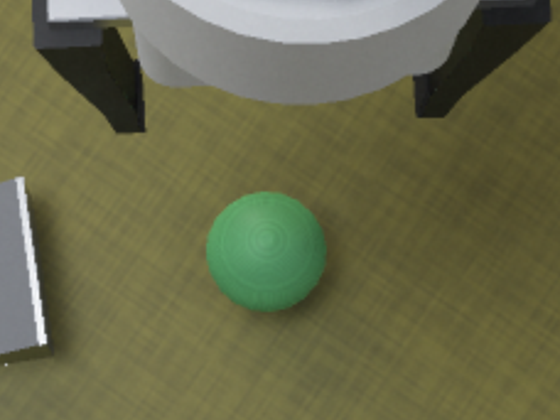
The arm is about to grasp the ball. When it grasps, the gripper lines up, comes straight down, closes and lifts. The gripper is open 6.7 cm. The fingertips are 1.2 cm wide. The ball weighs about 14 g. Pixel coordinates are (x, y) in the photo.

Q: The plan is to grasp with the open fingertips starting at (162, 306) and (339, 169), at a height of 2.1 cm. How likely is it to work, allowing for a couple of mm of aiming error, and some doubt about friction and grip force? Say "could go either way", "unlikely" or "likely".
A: likely
